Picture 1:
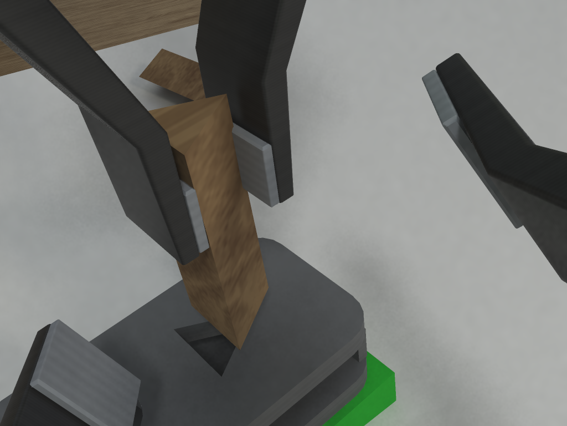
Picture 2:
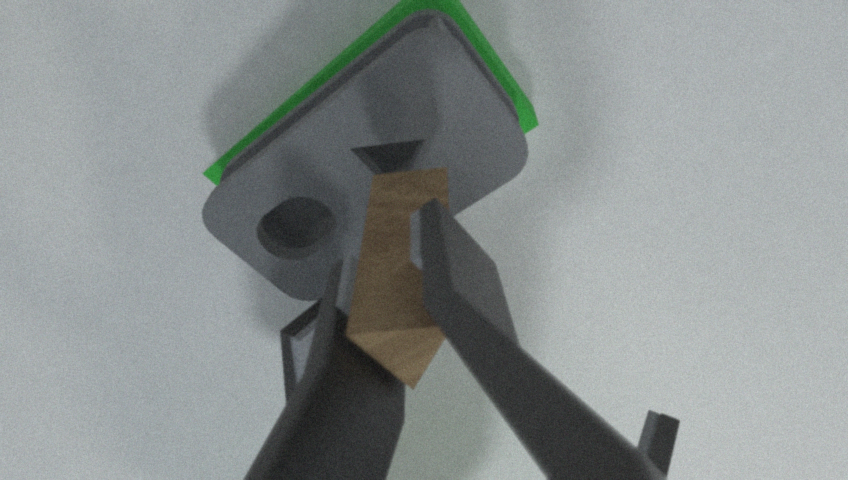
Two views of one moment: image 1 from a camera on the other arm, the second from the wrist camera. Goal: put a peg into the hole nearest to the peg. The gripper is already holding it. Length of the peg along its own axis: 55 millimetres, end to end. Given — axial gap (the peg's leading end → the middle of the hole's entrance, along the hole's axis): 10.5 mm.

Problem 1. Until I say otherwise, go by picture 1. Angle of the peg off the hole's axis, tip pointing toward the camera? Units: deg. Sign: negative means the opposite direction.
0
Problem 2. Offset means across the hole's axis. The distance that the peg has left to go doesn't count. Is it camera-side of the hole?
Yes.
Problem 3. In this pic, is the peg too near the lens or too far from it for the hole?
Too near
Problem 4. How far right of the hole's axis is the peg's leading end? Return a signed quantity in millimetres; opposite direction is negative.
5.6
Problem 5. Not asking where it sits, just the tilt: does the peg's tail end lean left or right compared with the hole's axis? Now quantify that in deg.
left, 1°
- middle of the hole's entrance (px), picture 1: (215, 338)
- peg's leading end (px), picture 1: (233, 313)
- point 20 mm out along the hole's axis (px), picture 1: (199, 283)
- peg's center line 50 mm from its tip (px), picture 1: (185, 143)
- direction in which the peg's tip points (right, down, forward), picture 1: [0.13, 0.73, 0.67]
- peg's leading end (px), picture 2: (413, 189)
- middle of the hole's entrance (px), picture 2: (391, 163)
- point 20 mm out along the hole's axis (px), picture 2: (387, 203)
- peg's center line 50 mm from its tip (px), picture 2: (405, 330)
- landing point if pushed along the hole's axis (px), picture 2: (413, 169)
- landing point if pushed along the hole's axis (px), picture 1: (240, 341)
